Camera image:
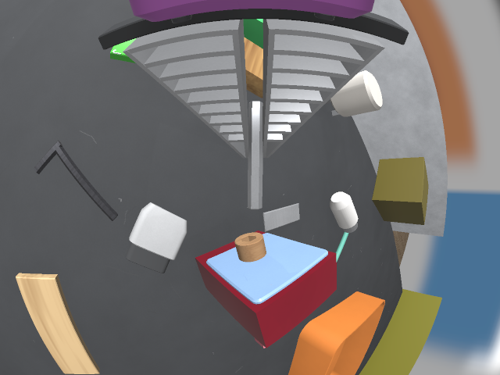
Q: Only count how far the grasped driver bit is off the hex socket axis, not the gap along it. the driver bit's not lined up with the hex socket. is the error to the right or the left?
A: to the right
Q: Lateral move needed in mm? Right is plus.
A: -6.6 mm
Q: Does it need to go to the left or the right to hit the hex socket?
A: left
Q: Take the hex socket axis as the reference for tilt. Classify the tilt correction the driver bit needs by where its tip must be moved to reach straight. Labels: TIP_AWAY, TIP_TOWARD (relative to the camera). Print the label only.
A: TIP_AWAY
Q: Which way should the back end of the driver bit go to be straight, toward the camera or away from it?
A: Toward the camera, by 2°.
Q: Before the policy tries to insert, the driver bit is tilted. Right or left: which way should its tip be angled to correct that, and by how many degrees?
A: Right, 12 degrees
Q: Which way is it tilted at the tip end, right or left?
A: left
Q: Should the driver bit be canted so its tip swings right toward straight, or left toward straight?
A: Right
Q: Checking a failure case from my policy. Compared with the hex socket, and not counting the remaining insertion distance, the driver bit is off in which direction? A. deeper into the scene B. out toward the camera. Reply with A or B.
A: A
